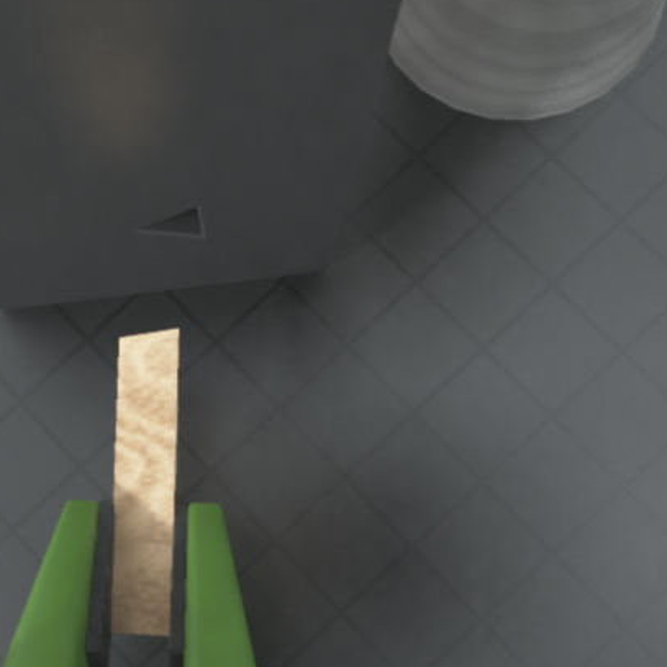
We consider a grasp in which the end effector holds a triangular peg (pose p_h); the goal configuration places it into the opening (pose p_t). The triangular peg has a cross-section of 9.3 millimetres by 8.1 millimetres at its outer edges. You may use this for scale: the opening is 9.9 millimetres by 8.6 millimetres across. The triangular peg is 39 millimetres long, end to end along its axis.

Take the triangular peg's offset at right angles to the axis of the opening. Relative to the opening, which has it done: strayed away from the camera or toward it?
away

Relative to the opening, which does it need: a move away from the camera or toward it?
toward

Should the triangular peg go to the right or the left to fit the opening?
It should go to the right.

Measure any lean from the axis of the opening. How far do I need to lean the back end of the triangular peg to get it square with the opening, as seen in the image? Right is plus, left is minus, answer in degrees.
6.9°

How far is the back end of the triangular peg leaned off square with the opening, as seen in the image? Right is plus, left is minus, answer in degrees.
-6.9°

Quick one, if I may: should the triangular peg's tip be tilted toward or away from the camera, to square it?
Toward
